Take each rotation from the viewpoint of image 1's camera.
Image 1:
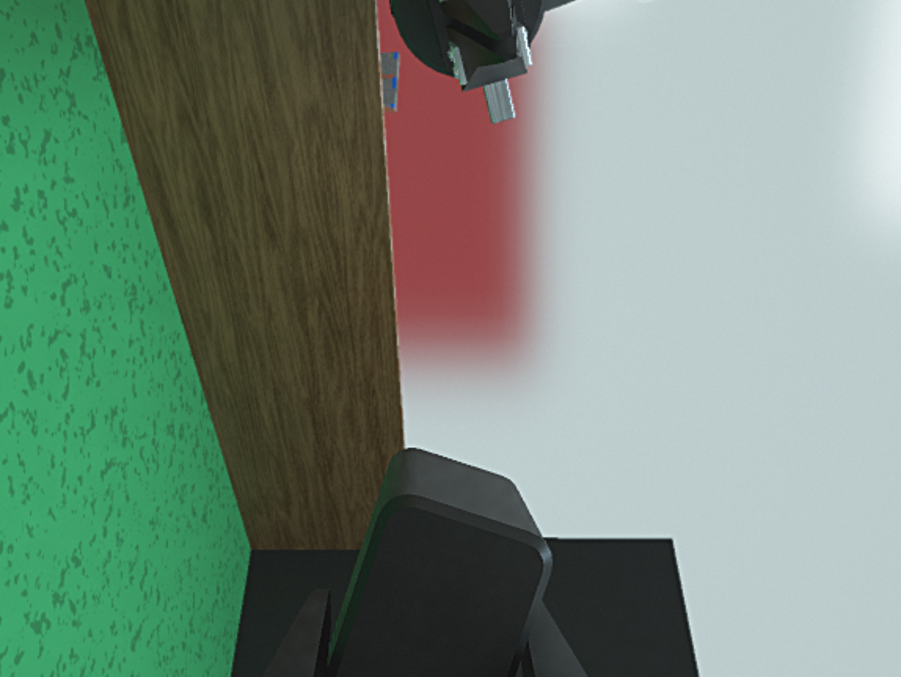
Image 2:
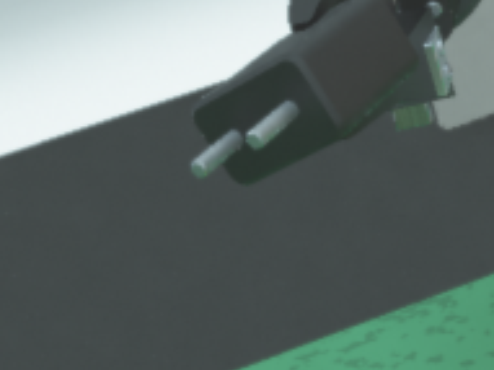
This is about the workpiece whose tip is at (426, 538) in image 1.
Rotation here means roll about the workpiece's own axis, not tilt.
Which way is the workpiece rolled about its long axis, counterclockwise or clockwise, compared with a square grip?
clockwise
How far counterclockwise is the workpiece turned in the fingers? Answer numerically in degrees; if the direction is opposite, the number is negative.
-19
